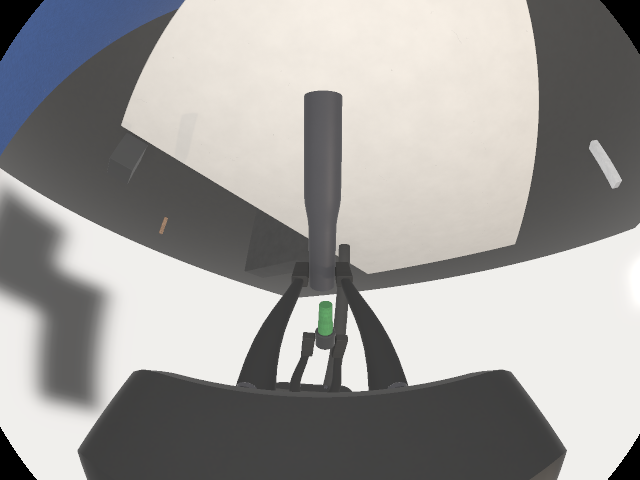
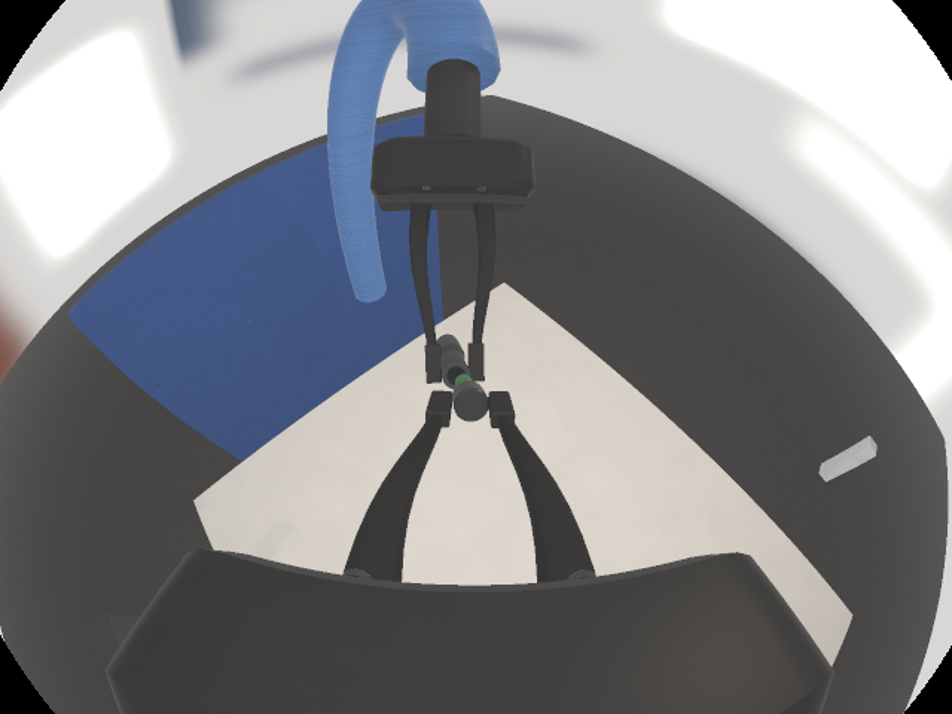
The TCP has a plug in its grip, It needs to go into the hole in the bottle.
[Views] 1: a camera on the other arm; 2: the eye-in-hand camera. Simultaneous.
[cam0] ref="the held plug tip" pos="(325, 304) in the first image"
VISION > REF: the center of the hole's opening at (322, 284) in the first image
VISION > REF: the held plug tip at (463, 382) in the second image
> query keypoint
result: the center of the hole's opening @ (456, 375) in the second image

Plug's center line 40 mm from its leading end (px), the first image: (325, 341)
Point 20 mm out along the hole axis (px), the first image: (321, 307)
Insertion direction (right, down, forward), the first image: [0.01, -0.94, -0.35]
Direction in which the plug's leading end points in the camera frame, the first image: [0.01, -0.94, -0.35]
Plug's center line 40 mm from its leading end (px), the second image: (471, 404)
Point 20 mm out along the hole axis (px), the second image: (458, 383)
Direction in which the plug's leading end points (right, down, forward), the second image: [-0.14, -0.20, 0.97]
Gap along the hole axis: 17.5 mm
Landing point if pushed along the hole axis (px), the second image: (460, 375)
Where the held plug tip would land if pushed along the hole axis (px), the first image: (326, 284)
